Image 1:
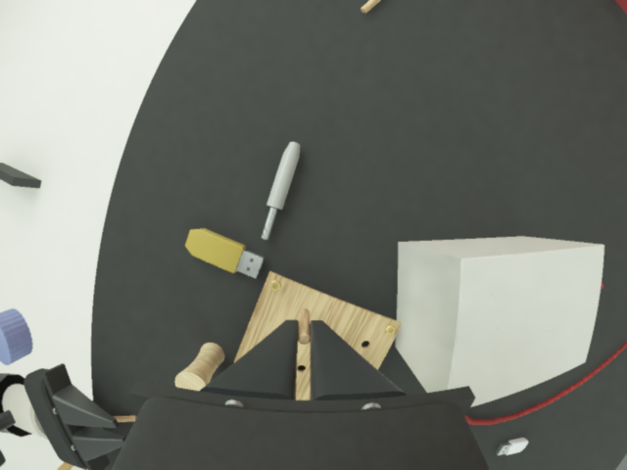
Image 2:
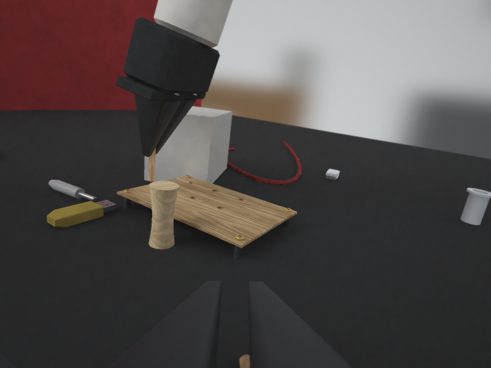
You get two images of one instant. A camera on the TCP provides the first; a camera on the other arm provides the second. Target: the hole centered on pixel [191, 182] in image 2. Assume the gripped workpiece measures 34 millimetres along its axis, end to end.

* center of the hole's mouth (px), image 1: [365, 344]
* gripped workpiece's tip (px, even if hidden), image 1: [304, 312]
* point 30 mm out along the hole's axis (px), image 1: [378, 371]
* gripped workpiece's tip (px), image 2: [151, 181]
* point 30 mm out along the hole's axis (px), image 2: [193, 150]
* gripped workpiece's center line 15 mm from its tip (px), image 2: [151, 163]
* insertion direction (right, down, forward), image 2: [-0.12, 0.95, 0.29]
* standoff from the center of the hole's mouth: 7.0 mm
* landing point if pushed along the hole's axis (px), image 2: [151, 189]
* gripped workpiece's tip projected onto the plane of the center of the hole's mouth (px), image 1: [304, 308]

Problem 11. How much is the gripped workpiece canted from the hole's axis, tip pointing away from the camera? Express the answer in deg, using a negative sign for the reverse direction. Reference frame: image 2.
0

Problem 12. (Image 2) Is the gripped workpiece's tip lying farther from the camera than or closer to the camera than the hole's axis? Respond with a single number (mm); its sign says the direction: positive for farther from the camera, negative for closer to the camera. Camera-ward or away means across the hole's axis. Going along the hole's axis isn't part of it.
-22.6

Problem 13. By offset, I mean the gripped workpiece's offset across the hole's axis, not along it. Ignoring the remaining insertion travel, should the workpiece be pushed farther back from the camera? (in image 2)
Yes.
